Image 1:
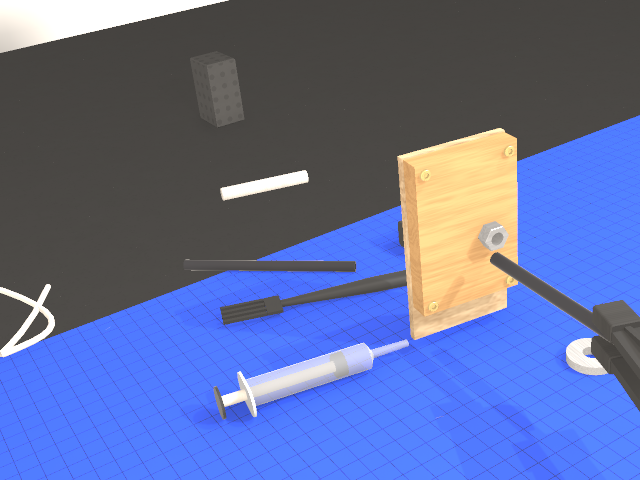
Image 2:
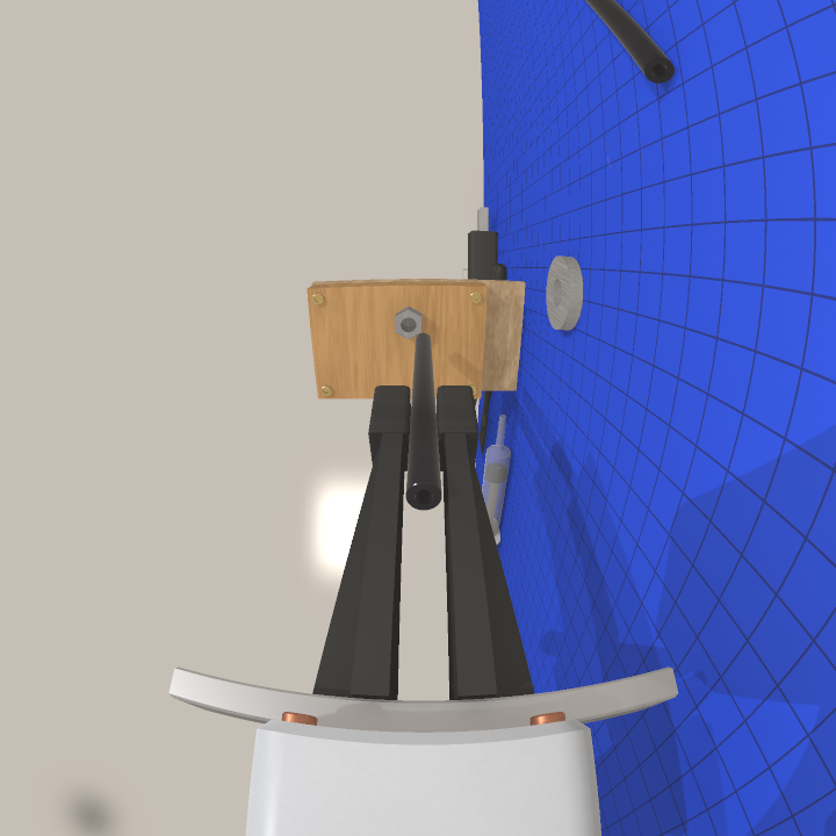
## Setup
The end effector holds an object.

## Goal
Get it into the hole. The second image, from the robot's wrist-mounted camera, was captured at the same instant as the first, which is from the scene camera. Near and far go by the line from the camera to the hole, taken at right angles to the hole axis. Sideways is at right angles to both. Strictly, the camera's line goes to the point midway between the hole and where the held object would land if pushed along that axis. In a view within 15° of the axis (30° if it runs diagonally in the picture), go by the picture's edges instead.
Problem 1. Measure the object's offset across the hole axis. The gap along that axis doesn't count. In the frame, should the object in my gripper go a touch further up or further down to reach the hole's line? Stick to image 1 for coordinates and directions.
up
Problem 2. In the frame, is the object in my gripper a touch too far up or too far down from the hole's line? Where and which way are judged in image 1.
down
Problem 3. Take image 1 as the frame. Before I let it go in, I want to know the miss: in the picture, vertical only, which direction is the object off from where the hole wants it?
Down
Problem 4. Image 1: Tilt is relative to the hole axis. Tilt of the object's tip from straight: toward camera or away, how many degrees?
Toward, 2°
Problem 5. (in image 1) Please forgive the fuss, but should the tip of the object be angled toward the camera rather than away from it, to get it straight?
No
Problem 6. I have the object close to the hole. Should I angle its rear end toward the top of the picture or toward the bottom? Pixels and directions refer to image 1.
Bottom
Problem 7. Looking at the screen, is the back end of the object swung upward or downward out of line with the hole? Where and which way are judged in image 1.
upward
